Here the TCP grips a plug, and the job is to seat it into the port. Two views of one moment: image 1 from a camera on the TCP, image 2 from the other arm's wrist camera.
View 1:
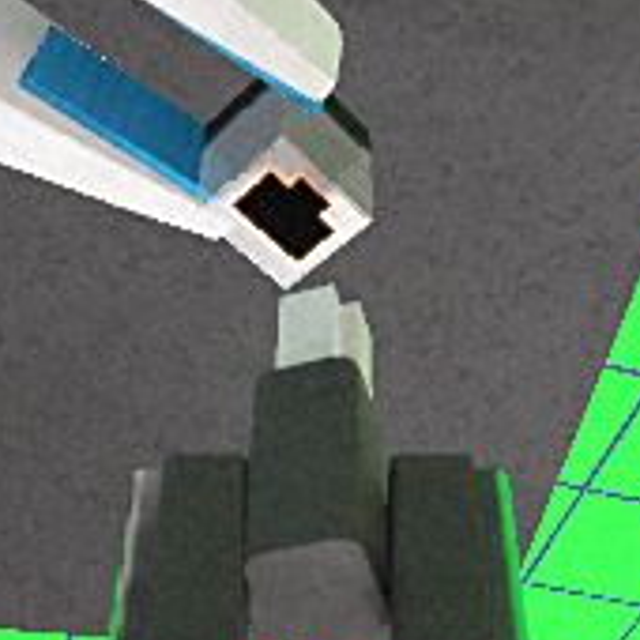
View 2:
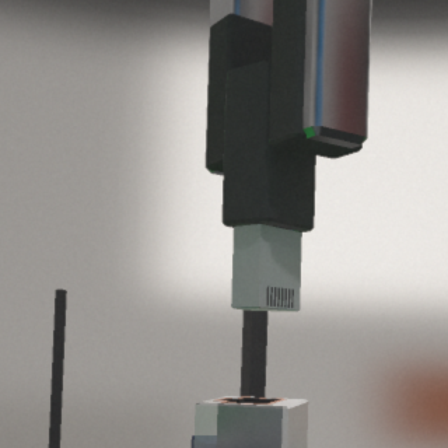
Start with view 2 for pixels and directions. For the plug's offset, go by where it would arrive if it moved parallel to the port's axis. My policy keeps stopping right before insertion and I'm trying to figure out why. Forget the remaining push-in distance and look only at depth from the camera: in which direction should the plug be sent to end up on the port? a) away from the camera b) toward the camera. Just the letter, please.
b

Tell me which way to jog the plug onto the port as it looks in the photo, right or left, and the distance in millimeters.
Left, 1.6 millimeters
